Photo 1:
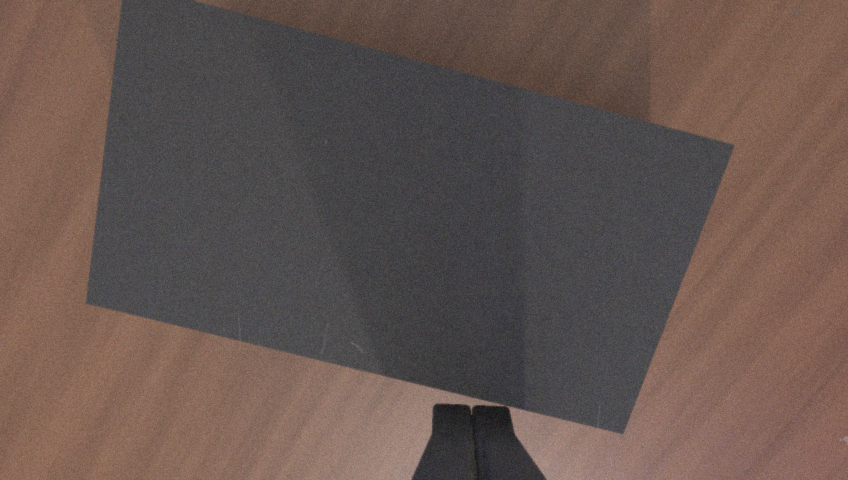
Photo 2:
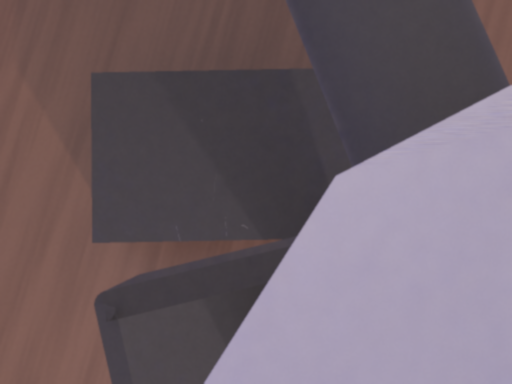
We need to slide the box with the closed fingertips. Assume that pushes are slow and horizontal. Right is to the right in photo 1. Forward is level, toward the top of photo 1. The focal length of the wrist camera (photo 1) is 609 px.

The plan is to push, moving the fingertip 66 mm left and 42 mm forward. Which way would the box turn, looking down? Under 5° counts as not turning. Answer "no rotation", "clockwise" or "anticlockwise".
clockwise
